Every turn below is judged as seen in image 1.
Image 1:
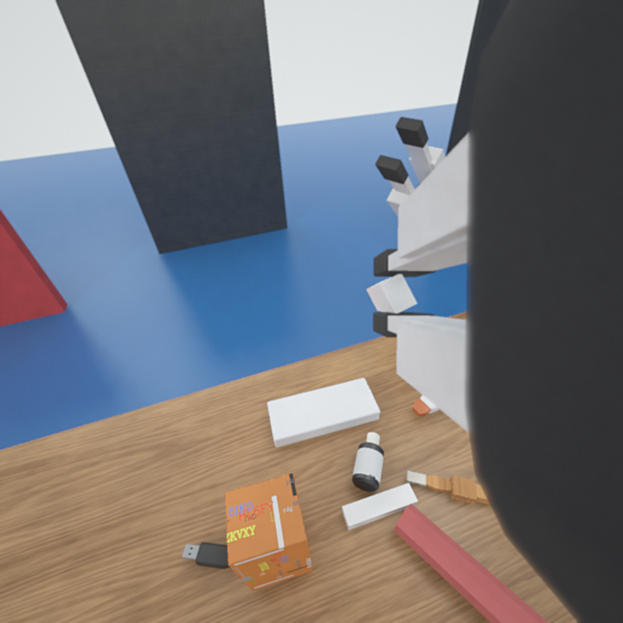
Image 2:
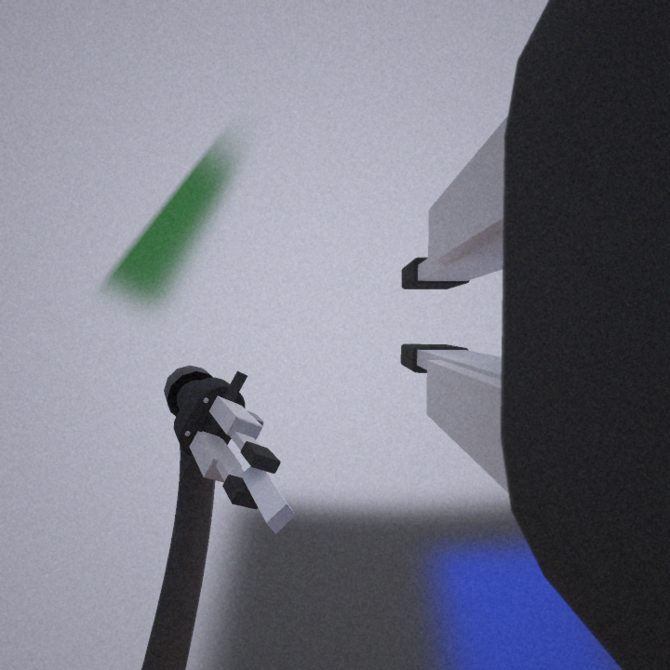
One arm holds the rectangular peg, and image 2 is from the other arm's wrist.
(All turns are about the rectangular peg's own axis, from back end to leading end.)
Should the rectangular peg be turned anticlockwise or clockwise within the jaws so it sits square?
Clockwise
